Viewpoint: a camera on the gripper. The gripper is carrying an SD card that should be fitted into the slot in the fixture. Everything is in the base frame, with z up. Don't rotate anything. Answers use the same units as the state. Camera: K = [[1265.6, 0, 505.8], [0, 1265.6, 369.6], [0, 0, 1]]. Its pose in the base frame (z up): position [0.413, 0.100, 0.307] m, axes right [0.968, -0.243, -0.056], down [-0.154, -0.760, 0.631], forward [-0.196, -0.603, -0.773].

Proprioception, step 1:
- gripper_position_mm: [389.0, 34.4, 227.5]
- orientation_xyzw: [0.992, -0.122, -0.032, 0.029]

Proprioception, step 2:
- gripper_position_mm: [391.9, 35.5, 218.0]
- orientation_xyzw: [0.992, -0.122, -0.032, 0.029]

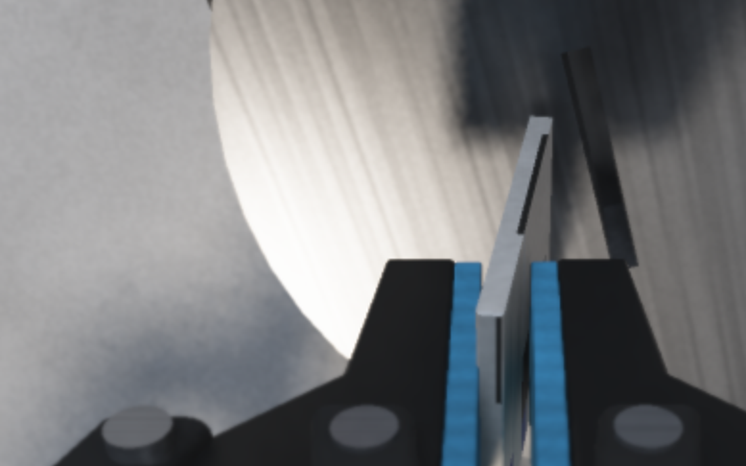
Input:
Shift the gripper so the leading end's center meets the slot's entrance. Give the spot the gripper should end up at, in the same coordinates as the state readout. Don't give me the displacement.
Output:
[399.0, 39.6, 215.7]
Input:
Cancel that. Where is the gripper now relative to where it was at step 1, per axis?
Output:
[2.9, 1.1, -9.5]
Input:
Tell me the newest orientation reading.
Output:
[0.992, -0.122, -0.032, 0.029]
